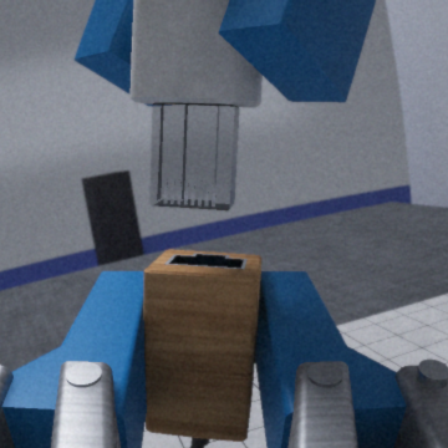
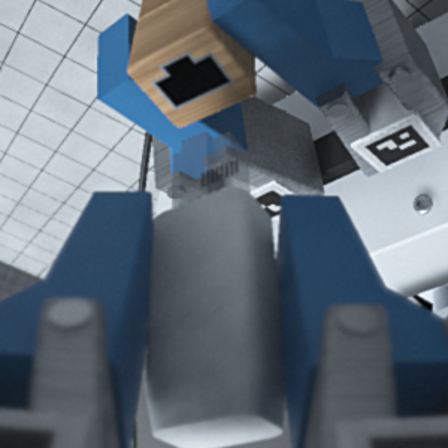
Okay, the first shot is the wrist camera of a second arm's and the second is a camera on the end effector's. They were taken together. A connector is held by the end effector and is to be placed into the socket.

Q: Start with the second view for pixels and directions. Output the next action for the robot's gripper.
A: Swing the connector's rear end 3 degrees left and 2 degrees closer to the camera, pivoting on its leading end. Move the connector 3.8 mm left and 7.8 mm closer to the camera. Then guide it straight in.
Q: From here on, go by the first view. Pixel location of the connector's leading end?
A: (193, 204)
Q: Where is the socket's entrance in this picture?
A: (207, 261)
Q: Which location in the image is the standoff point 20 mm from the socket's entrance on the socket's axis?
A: (211, 142)
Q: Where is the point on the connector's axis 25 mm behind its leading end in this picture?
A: (200, 37)
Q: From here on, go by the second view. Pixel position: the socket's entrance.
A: (192, 82)
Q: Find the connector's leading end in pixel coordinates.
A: (210, 153)
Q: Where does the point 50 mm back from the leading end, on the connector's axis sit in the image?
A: (217, 429)
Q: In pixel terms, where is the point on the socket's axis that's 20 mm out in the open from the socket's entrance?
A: (187, 160)
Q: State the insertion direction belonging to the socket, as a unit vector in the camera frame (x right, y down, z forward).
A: [0.02, -0.80, 0.61]
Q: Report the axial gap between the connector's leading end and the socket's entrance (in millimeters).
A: 10.4 mm
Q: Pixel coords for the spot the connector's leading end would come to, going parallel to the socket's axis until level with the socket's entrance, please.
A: (211, 114)
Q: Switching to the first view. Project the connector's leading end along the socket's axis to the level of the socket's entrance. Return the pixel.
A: (191, 272)
